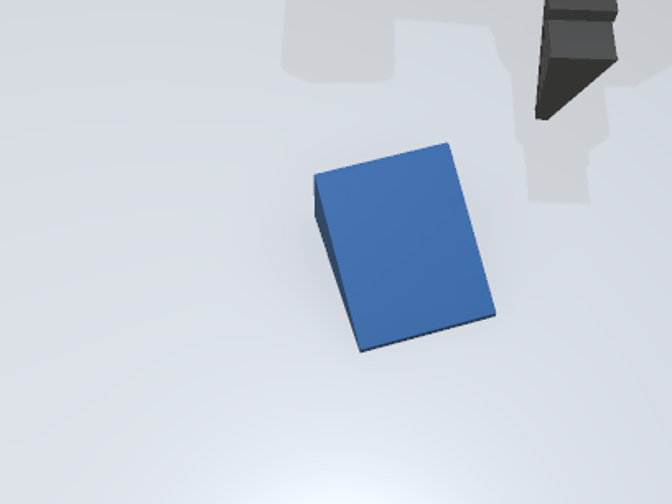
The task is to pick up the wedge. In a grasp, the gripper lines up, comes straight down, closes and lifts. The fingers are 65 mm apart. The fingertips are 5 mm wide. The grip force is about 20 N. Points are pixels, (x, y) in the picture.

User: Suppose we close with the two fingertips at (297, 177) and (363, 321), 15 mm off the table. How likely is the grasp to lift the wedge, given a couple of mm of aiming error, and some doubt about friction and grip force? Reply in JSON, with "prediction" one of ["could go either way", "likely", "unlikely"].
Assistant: {"prediction": "unlikely"}
